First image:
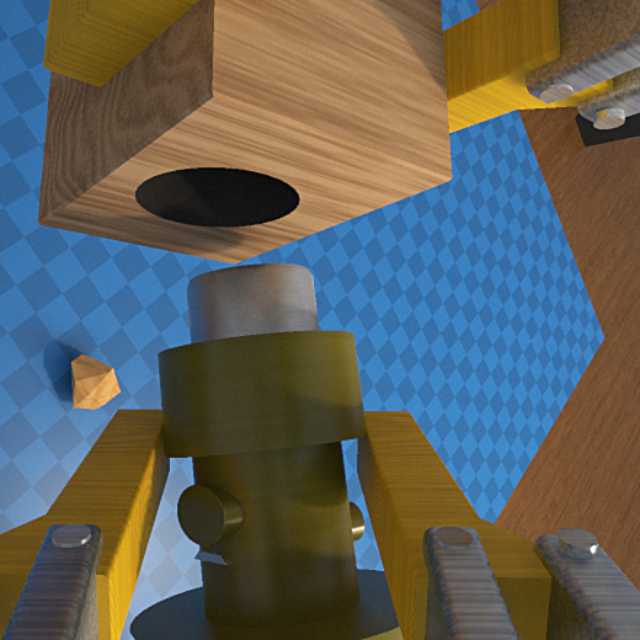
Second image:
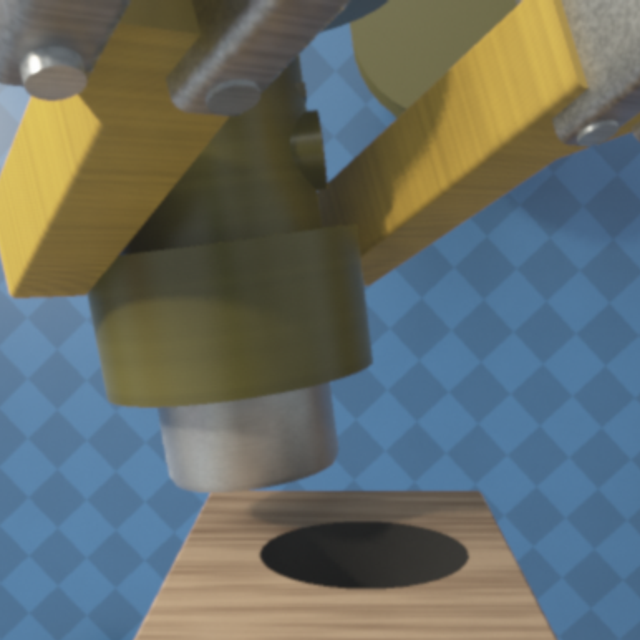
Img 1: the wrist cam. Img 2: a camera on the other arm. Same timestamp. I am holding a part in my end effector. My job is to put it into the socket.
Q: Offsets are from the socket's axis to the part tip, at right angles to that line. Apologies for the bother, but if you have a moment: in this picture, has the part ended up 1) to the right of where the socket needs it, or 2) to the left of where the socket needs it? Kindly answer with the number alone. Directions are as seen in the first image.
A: 1
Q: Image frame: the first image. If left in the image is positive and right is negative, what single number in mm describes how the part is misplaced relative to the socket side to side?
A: -5.8 mm
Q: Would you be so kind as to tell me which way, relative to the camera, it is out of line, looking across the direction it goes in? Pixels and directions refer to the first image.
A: Away from the camera
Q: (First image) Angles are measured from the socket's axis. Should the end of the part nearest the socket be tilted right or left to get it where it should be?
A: right
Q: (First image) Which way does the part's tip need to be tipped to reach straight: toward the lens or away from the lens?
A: Away from the lens, by 3°.
